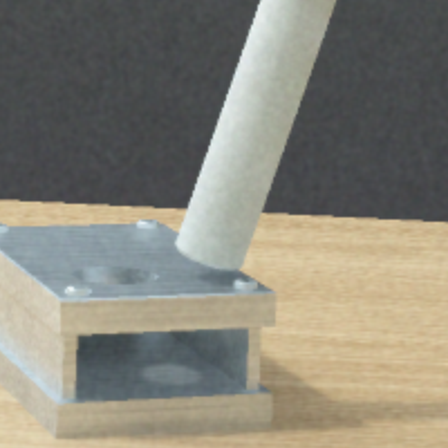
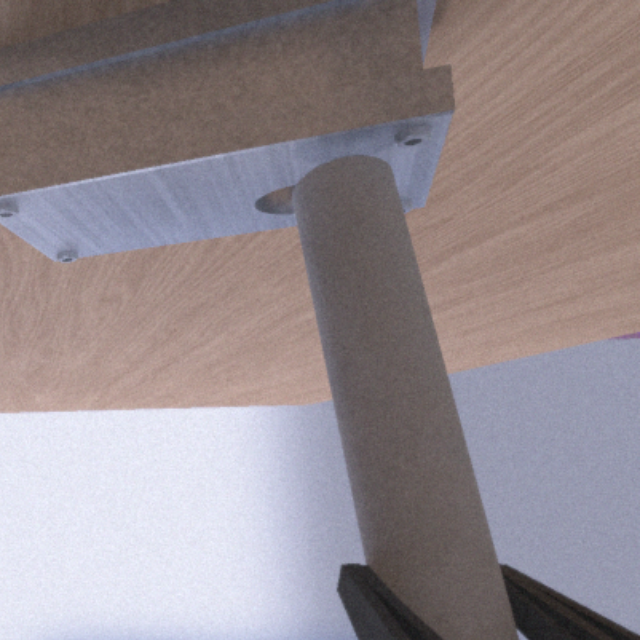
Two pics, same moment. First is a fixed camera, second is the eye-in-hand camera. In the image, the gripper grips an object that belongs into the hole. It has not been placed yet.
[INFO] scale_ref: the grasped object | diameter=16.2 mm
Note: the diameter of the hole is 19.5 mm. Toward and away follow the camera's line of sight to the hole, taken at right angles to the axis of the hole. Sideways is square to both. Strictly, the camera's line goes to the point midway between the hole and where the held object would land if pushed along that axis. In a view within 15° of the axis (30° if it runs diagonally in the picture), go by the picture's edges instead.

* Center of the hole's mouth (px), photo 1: [114, 275]
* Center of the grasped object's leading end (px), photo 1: [207, 259]
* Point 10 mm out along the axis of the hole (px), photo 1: [116, 232]
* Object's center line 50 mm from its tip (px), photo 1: [279, 54]
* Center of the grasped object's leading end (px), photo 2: [339, 181]
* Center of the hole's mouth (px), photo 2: [305, 198]
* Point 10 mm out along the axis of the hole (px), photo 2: [309, 246]
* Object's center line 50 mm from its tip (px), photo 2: [403, 453]
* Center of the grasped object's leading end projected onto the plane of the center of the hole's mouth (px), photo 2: [337, 157]
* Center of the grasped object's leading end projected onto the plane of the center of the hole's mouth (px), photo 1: [206, 278]

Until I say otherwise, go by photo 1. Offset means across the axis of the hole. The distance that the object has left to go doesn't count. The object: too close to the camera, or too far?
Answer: Too far

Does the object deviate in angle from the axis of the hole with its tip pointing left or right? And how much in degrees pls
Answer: Left, 17°

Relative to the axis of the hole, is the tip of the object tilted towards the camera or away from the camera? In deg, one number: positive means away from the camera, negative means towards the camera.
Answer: 1

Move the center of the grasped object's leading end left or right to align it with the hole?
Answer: Left
